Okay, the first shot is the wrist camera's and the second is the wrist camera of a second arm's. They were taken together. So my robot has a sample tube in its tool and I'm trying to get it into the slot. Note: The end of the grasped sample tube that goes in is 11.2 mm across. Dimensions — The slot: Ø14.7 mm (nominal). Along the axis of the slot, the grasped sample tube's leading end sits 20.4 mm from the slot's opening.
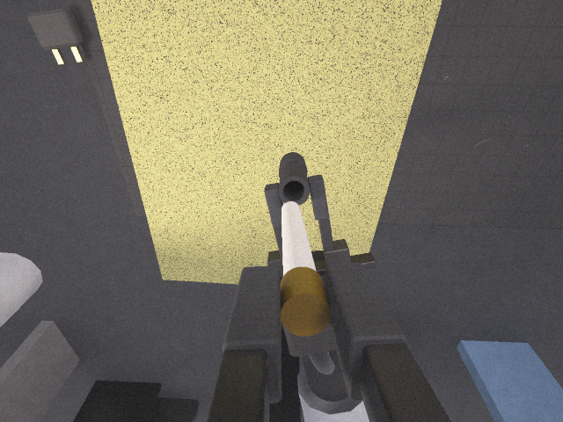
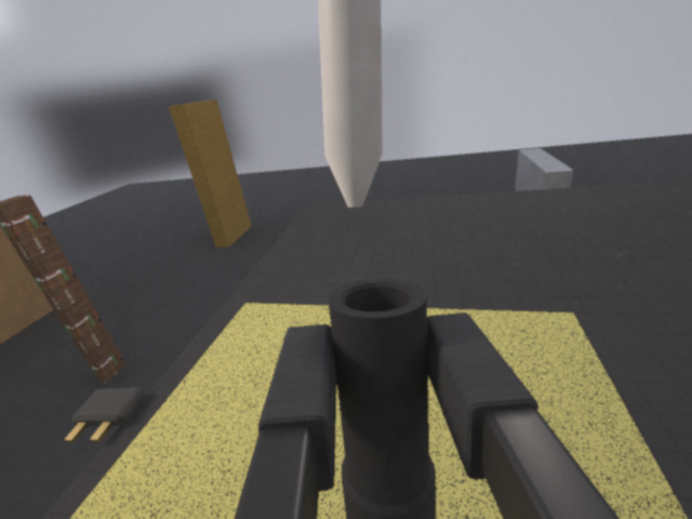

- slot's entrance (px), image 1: (294, 191)
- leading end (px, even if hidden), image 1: (290, 205)
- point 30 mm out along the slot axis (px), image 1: (295, 207)
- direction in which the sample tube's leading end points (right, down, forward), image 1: [-0.01, -0.29, 0.96]
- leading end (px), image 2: (355, 206)
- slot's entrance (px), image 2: (376, 295)
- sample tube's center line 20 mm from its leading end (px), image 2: (352, 98)
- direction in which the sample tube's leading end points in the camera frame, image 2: [0.03, 0.98, 0.21]
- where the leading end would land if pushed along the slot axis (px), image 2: (362, 300)
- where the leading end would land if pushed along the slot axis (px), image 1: (289, 195)

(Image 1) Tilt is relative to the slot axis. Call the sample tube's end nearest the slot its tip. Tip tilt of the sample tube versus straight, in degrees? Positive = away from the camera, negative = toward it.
+5°

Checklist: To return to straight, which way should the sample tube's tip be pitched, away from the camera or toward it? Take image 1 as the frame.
The tip should be pitched 5° toward the camera.

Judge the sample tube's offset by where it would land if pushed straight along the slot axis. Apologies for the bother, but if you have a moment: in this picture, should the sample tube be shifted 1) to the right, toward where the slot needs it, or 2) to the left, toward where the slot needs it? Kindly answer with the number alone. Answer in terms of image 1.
1

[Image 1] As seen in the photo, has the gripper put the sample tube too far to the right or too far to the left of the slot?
It has put it too far to the left.

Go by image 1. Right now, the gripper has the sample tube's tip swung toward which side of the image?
Left

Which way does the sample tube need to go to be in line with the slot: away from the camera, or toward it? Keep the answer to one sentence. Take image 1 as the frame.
It needs to go toward the camera.

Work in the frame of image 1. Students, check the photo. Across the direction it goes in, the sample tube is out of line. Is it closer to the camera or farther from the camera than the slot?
Farther

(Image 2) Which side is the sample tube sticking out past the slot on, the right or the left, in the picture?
left

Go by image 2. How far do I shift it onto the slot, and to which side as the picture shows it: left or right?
3.3 mm to the right
